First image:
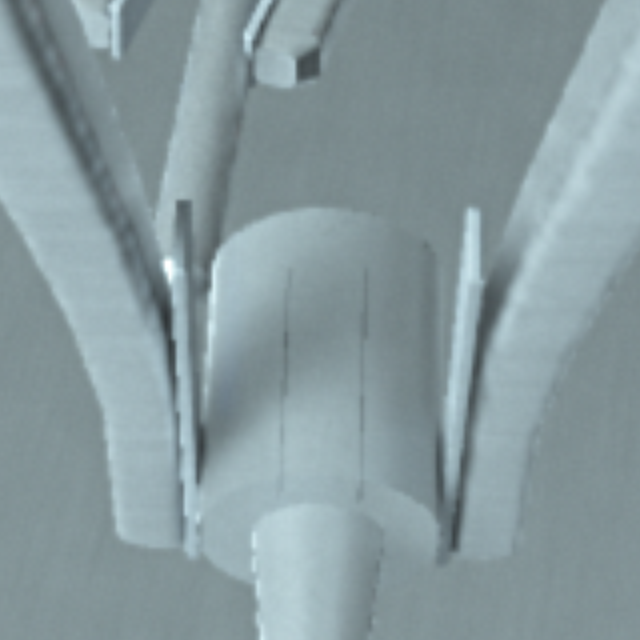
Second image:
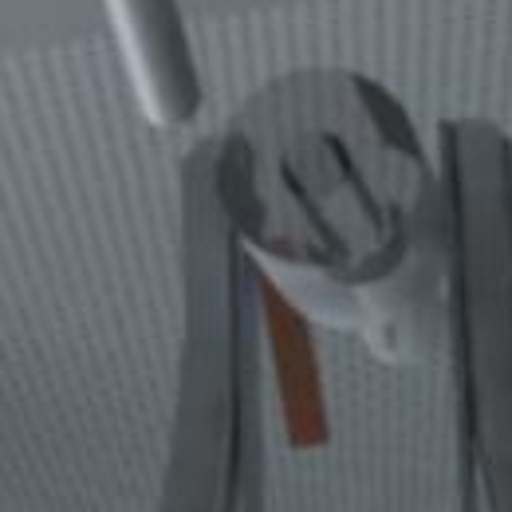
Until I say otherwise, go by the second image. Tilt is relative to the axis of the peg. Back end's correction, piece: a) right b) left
b

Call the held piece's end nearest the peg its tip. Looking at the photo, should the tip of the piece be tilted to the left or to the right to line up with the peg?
To the right.

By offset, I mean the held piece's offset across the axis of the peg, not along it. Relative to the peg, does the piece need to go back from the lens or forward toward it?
Back from the lens, 7.9 mm.

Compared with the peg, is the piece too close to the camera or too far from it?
Too close

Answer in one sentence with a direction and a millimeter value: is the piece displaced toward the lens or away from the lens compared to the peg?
It is displaced 7.9 mm toward the lens.

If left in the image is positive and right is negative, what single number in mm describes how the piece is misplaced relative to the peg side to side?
-10.1 mm

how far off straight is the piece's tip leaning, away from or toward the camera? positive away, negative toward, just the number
-7°
